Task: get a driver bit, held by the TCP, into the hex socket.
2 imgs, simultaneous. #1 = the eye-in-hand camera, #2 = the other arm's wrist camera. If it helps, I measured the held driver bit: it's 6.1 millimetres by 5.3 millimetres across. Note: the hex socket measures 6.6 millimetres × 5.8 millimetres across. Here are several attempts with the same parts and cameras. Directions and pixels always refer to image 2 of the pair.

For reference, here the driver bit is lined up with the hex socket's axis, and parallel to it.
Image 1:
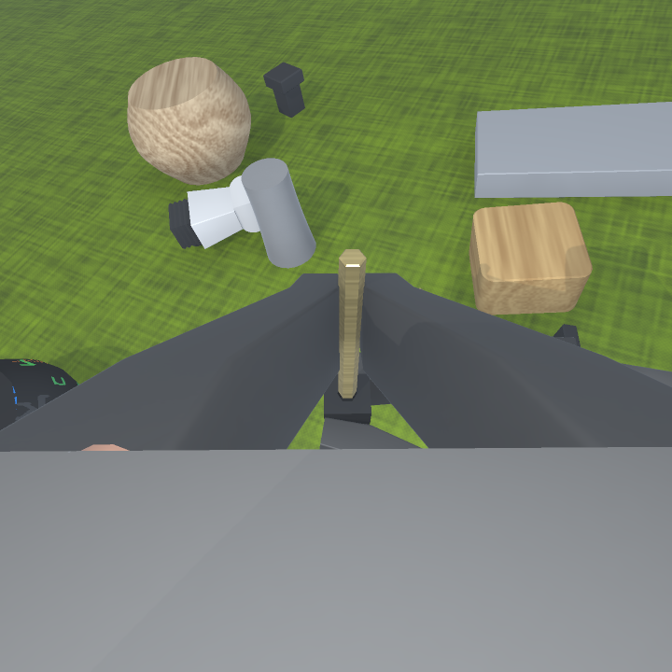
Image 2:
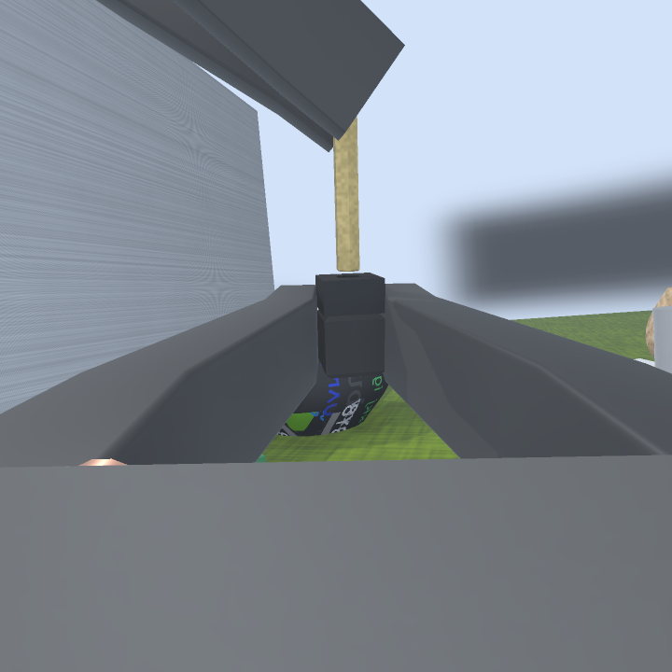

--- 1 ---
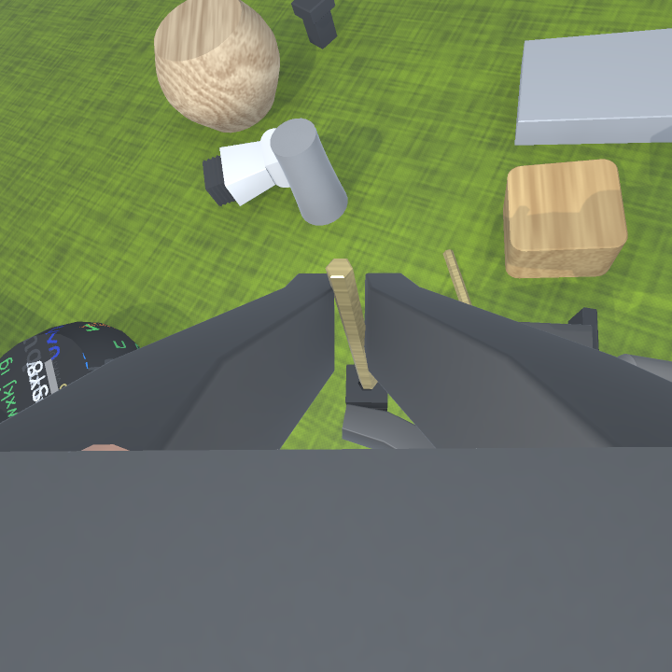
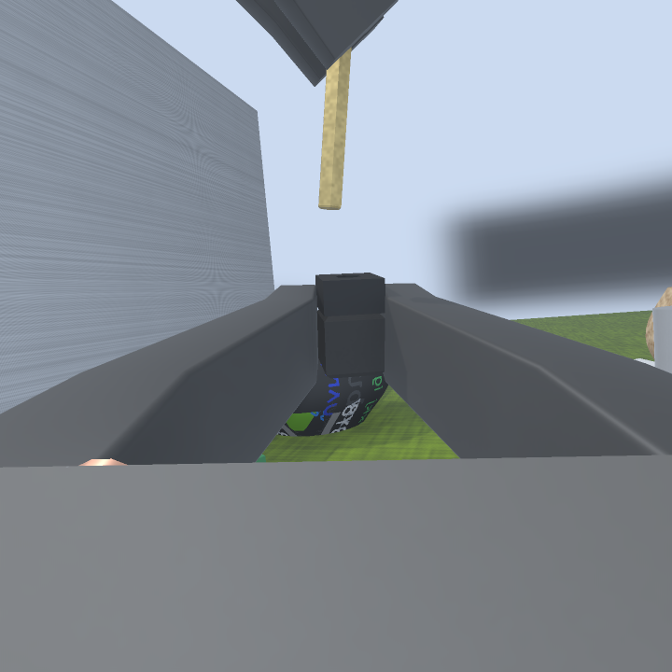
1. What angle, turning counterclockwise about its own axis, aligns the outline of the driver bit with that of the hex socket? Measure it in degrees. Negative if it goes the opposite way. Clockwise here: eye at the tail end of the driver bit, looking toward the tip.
5
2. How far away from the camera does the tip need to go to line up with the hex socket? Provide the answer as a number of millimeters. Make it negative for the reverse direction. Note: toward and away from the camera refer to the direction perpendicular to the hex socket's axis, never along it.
1.9
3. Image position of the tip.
[329, 208]

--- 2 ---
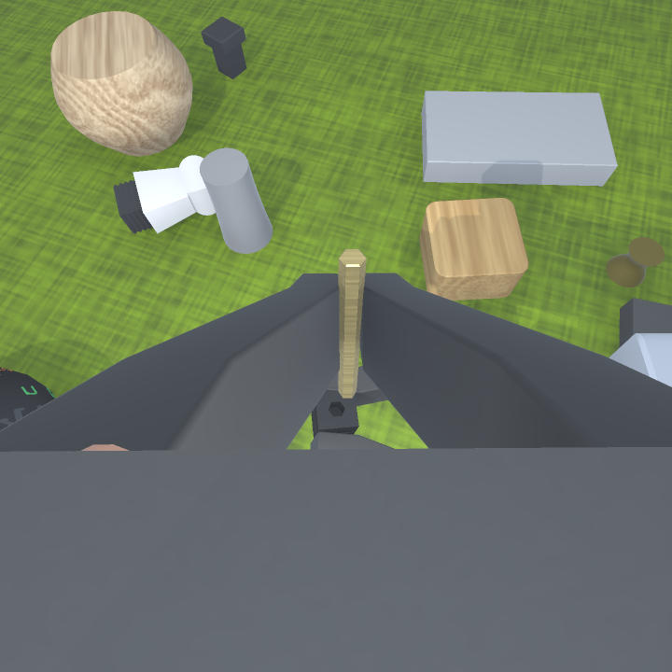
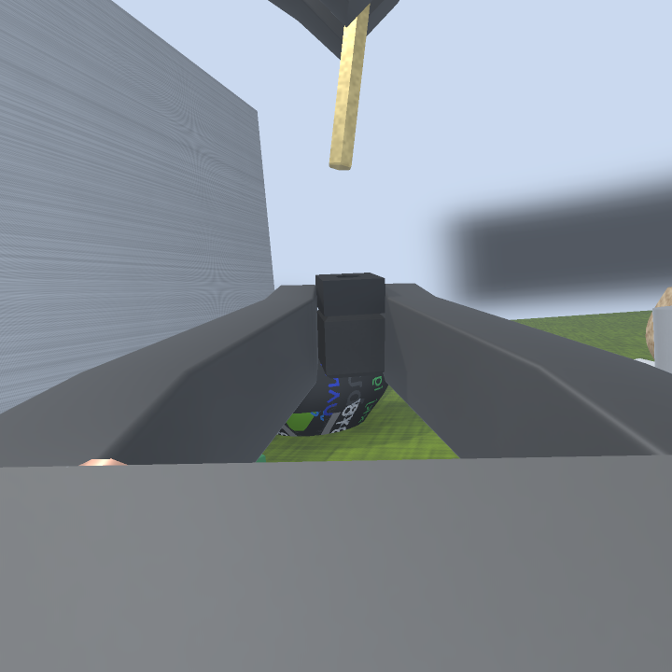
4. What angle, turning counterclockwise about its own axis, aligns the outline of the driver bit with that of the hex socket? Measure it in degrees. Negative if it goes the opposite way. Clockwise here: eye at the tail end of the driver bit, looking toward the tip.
7
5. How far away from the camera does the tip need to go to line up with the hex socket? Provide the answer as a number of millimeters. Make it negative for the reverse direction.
0.5
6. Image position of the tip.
[339, 167]

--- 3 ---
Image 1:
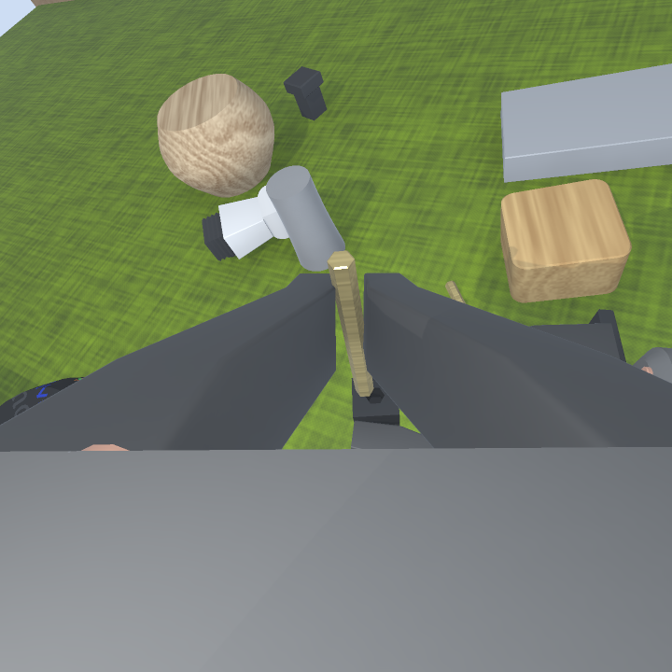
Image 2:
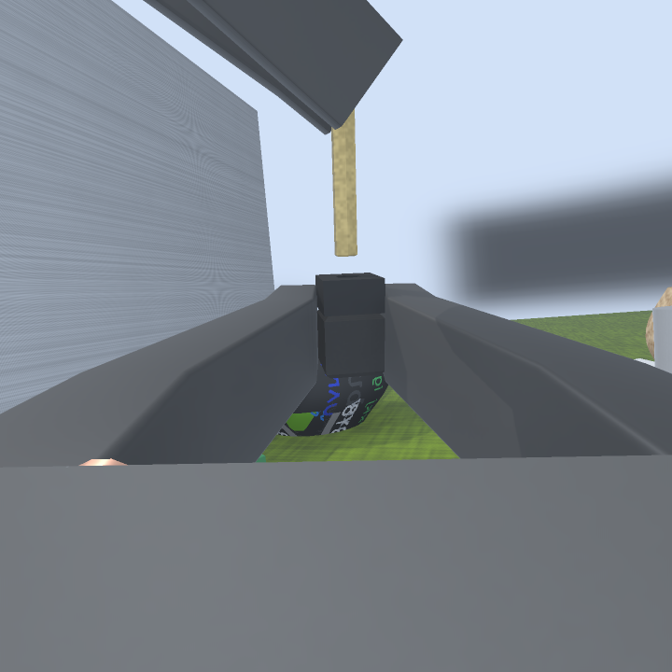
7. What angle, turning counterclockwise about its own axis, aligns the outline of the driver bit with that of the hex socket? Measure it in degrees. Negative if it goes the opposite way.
0
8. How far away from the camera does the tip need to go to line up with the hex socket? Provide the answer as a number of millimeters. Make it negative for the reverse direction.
-3.1
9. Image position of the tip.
[345, 255]

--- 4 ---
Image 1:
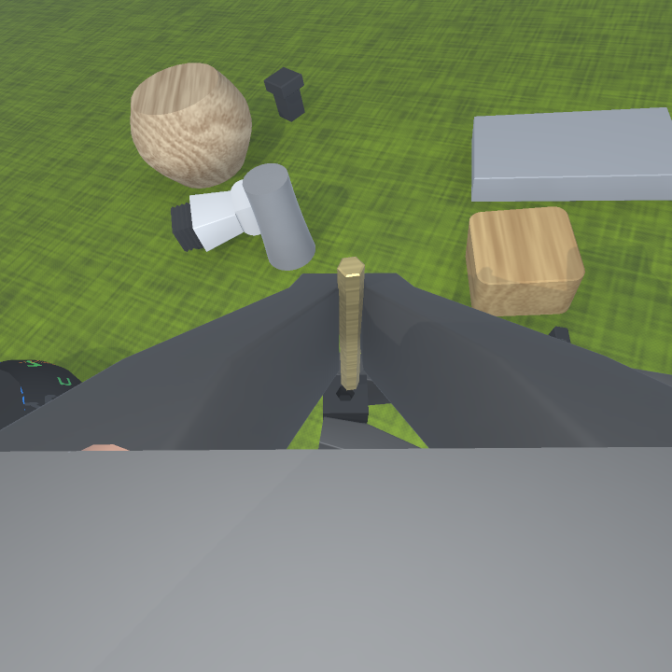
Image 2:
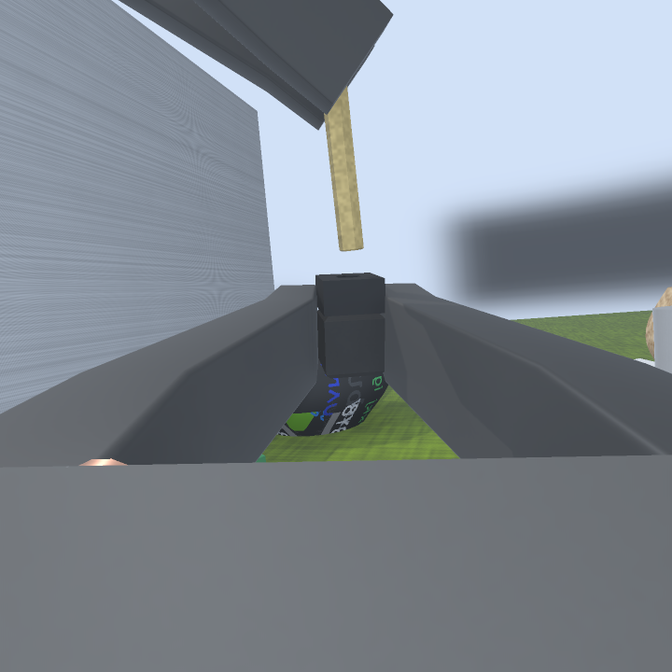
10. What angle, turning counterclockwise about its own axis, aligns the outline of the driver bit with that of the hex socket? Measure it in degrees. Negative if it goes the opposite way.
-8
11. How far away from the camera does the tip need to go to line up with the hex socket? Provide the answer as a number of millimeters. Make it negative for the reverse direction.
1.4
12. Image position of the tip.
[351, 250]

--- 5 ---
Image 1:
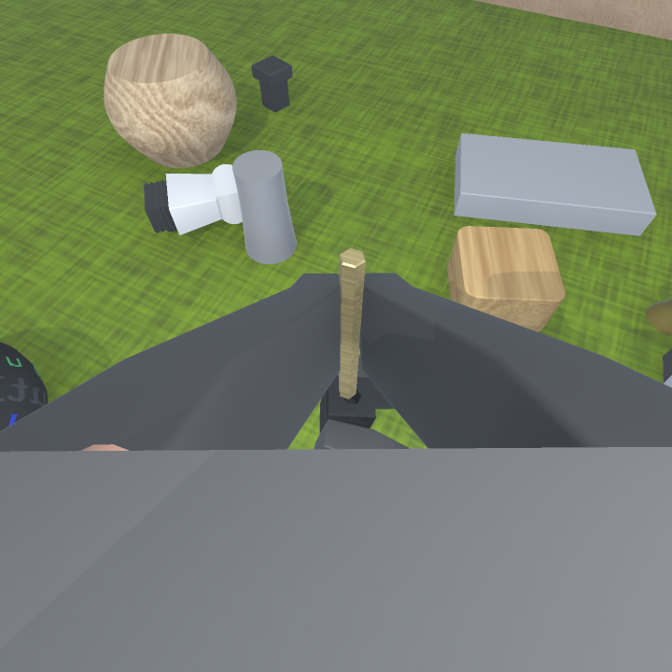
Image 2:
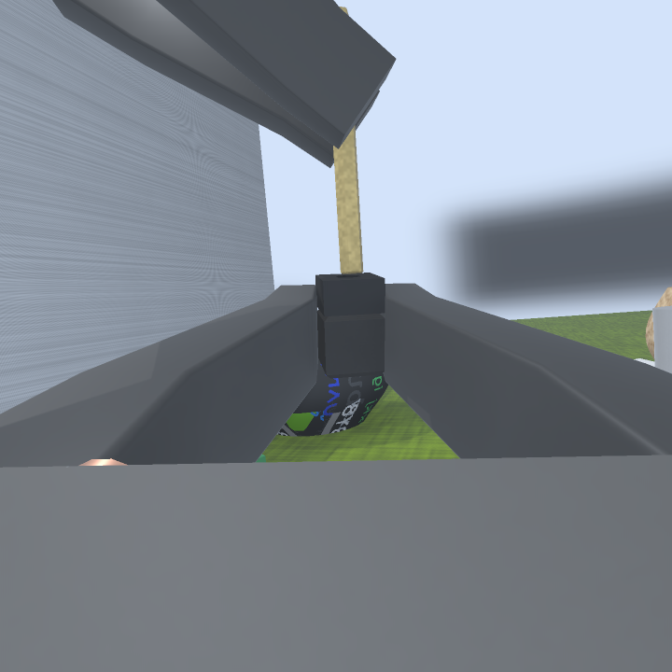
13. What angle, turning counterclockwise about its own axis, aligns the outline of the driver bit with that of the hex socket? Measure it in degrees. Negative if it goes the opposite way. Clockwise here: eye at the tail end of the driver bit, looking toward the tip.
21
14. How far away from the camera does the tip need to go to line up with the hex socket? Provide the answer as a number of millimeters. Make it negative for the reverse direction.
-1.8
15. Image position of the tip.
[352, 273]
